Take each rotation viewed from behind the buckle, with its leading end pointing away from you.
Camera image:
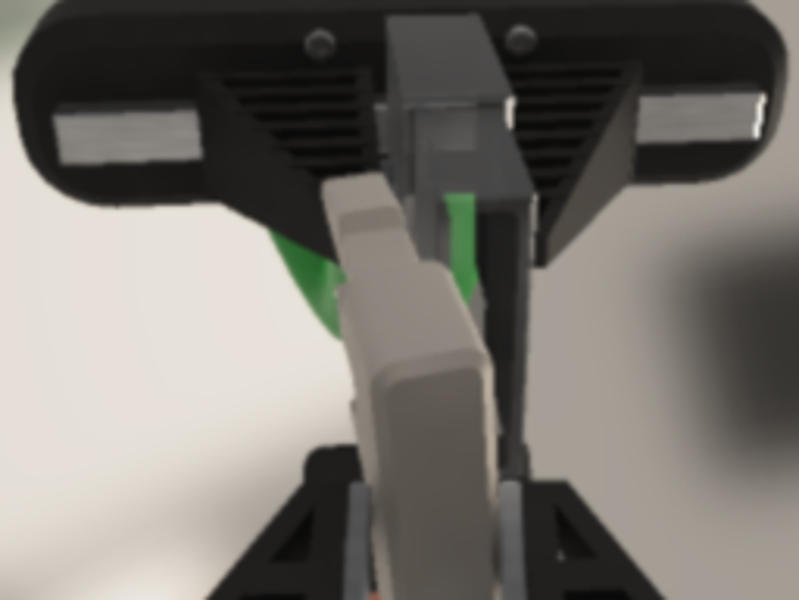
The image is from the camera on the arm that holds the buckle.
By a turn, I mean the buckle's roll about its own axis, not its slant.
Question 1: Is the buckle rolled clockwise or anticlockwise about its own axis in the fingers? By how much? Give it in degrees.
3.7 degrees anticlockwise
